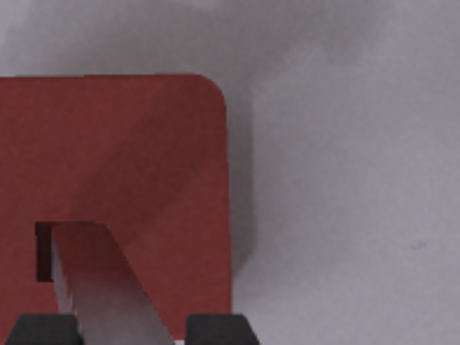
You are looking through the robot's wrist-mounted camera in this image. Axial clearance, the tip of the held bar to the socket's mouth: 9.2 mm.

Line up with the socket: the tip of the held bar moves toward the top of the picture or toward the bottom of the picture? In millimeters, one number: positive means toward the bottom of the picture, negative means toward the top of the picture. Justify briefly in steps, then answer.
Tip at [80, 252], socket at [66, 251]
Gap along the axis ≈ 9.2 mm
Pushed straight in, it lands at [79, 254]
Its miss has a component of 3.1 px toward the bottom of the picture
Scale that way ≈ 3.61 px/mm
Offset = 3.1 / 3.61 = 0.9 mm
So: -0.9
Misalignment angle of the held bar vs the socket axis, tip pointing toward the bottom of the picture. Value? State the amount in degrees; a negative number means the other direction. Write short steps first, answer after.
Tip at [80, 252]
50 mm back along its center line: [102, 312]
If it were straight, that would be at [84, 238]
The difference has a component of 73.7 px toward the bottom of the picture
At about 4.93 px/mm, that's 73.7 / 4.93 = 14.9 mm
Its rear end leans asin(14.9 / 50) = 17° that way, so its tip points toward the top of the picture
So: -17
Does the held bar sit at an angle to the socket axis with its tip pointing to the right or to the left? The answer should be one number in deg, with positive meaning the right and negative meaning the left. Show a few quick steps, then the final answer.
Tip at [80, 252]
50 mm back along its center line: [102, 312]
If it were straight, that would be at [84, 238]
The difference has a component of 17.6 px to the right
At about 4.94 px/mm, that's 17.6 / 4.94 = 3.6 mm
Its rear end leans asin(3.6 / 50) = 4° that way, so its tip points to the left
So: -4
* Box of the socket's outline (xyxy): [35, 220, 97, 282]
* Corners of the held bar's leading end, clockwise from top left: [51, 225], [108, 223], [108, 278], [52, 281]
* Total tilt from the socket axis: 18 deg
